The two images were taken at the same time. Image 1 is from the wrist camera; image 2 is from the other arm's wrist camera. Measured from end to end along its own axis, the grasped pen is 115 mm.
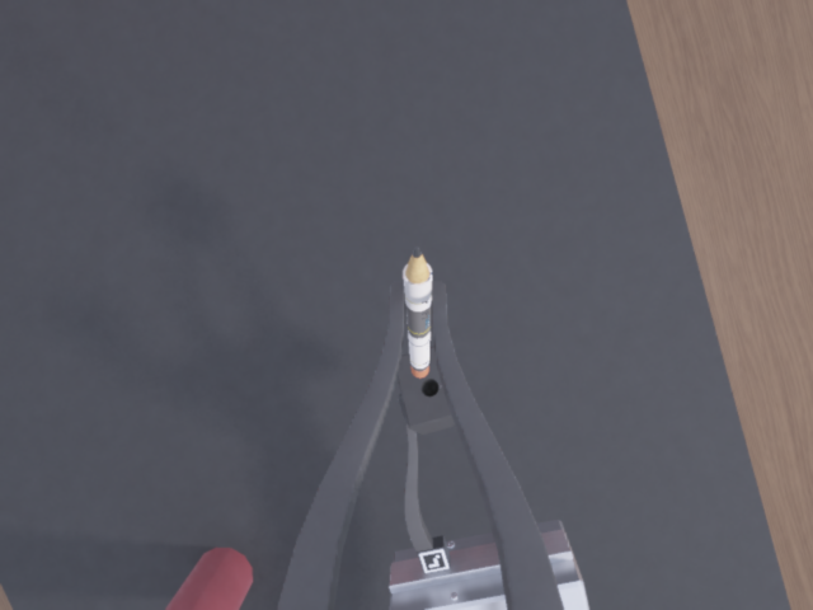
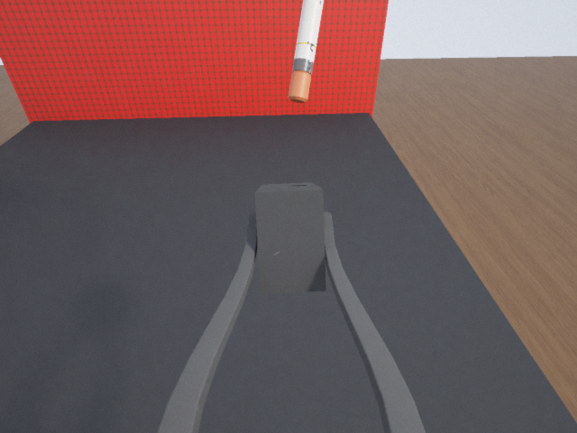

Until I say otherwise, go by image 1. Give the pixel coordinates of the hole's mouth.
(429, 387)
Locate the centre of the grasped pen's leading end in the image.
(420, 369)
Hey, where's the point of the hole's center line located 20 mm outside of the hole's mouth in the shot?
(422, 381)
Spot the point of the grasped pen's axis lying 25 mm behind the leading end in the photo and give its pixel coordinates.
(419, 353)
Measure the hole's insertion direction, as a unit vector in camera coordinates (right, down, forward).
[0.21, 0.33, 0.92]
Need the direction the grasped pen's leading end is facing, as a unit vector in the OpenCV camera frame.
[0.03, 0.41, 0.91]
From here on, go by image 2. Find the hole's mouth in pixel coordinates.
(295, 185)
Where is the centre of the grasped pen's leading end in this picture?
(297, 101)
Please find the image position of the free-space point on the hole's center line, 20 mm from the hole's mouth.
(294, 137)
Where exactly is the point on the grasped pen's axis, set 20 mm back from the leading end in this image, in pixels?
(305, 51)
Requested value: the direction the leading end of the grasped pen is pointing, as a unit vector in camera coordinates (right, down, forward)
[-0.16, 0.98, 0.09]
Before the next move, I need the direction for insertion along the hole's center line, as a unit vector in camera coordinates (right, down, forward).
[0.04, 0.99, 0.12]
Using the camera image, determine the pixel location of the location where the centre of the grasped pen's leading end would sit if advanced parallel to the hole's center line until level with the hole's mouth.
(300, 185)
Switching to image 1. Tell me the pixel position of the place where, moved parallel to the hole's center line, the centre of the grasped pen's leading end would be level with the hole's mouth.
(432, 382)
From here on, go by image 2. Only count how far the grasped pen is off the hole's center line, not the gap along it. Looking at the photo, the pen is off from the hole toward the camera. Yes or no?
No
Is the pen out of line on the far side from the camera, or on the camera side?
On the far side from the camera, 2.2 mm.
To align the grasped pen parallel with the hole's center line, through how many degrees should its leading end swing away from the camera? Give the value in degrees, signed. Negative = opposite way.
2
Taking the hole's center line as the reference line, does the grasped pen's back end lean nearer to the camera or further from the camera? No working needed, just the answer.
Further
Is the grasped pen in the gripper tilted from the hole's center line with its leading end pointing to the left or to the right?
Left
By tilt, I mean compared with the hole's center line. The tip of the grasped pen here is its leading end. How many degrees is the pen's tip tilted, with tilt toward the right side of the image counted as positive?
-11°
